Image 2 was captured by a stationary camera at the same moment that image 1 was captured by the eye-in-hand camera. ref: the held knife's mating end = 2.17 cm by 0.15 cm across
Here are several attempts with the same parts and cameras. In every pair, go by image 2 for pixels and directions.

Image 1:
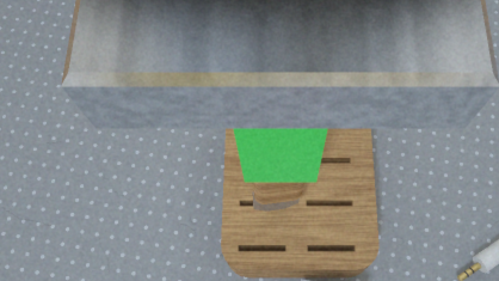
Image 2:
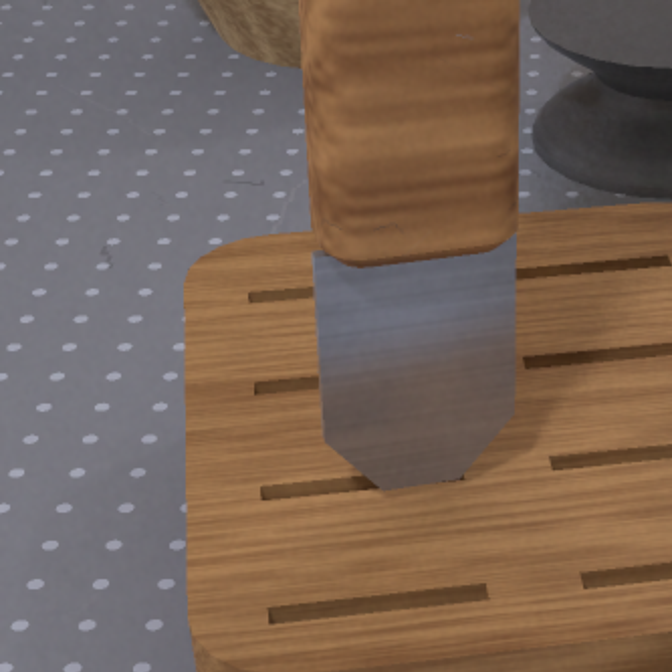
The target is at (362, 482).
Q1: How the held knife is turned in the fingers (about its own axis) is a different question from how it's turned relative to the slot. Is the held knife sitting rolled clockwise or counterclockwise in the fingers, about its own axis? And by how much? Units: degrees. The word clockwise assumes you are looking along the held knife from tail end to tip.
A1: Counterclockwise, 9°

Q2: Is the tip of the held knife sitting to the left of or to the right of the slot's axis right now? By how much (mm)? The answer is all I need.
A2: Right, 6.6 mm

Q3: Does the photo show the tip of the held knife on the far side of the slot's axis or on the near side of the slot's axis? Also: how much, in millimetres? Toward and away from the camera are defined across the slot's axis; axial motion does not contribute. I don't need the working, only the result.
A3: Near side, 3.4 mm
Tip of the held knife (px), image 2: (420, 483)
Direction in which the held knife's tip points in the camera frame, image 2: [-0.04, 0.82, 0.57]

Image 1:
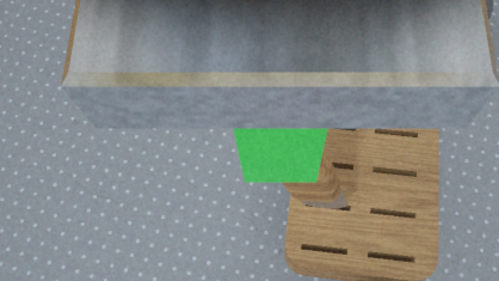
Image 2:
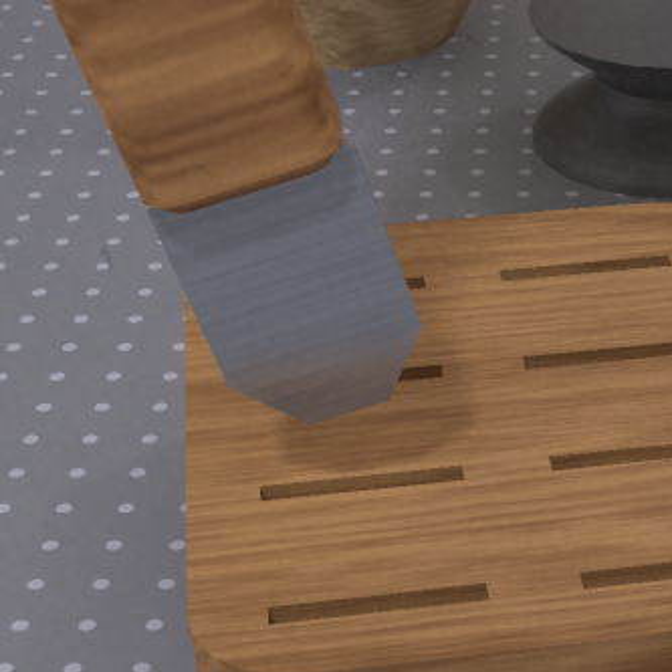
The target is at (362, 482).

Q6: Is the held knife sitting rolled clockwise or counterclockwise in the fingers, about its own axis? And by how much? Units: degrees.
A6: Clockwise, 7°

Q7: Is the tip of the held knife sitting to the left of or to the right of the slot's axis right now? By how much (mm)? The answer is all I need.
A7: Left, 0.8 mm

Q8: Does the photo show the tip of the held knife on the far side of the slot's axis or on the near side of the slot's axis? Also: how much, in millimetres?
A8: Near side, 4.9 mm
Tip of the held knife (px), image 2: (349, 411)
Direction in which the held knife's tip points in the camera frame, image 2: [0.24, 0.75, 0.62]

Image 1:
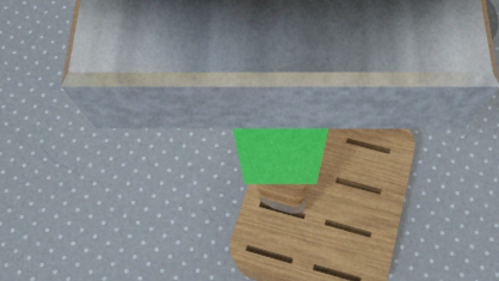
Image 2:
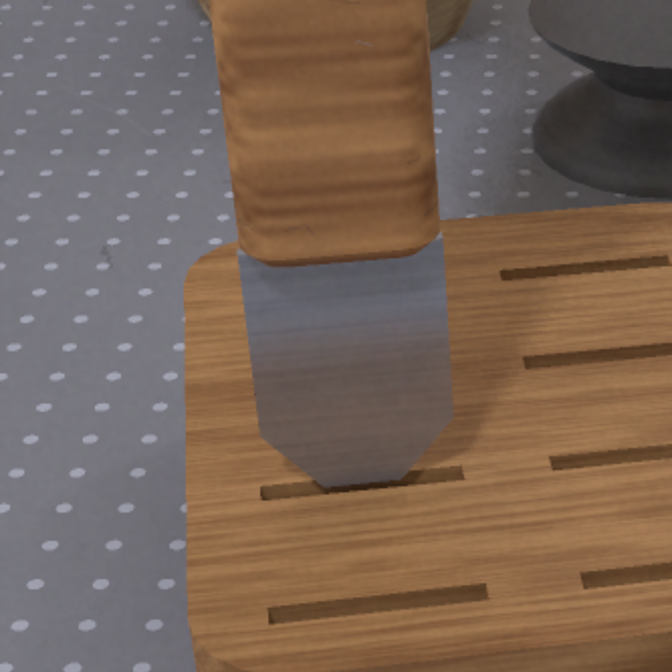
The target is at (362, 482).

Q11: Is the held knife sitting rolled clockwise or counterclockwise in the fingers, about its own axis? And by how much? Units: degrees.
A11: Clockwise, 16°

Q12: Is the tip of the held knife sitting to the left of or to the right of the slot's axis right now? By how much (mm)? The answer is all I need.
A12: 0.0 mm

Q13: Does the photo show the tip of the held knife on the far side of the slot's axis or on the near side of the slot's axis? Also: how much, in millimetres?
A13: 0.0 mm
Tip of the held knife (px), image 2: (362, 481)
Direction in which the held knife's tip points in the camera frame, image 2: [0.00, 0.82, 0.57]

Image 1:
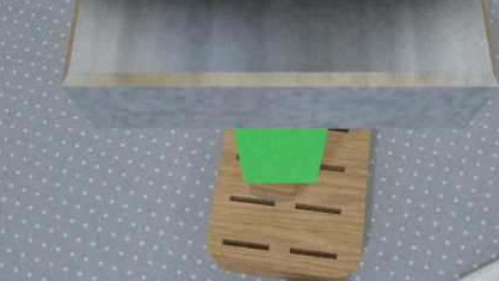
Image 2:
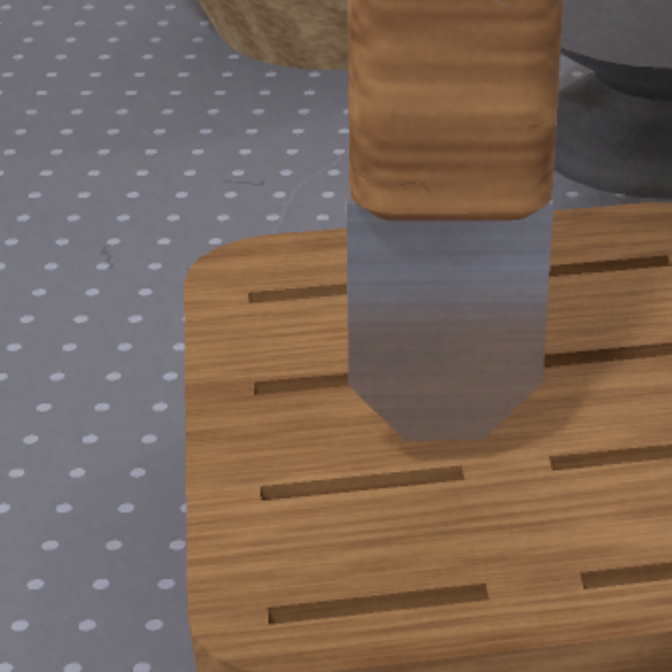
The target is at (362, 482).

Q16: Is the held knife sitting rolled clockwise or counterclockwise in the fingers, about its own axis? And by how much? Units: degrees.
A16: Clockwise, 9°

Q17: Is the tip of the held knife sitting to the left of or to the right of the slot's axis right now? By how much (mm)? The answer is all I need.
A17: Right, 9.7 mm

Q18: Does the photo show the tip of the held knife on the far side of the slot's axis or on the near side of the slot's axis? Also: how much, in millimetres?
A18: Far side, 0.6 mm
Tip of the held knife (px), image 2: (444, 438)
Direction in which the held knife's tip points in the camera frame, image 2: [-0.08, 0.80, 0.59]
